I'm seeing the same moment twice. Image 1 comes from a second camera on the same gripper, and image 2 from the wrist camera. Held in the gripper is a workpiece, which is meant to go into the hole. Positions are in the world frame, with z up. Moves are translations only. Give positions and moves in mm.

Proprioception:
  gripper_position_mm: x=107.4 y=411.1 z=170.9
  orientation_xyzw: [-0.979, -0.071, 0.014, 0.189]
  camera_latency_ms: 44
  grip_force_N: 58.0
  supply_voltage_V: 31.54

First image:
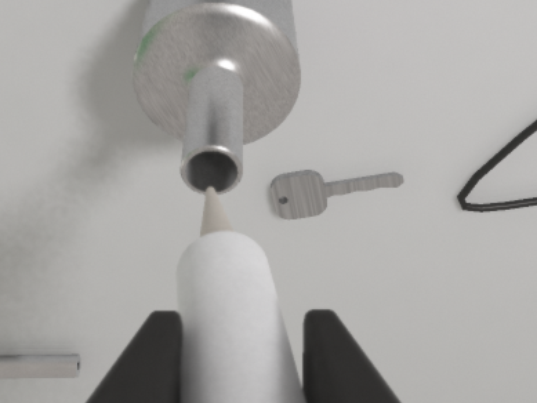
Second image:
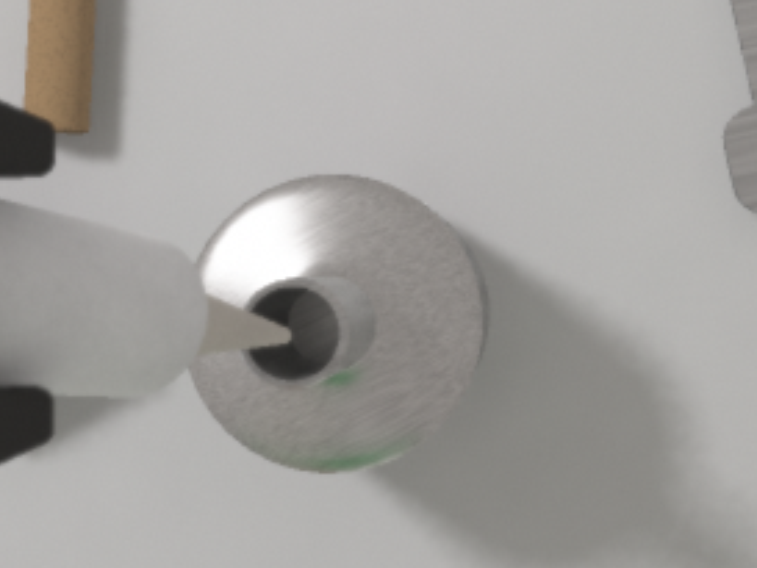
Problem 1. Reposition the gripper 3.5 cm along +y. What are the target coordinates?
x=107.4 y=446.1 z=170.9
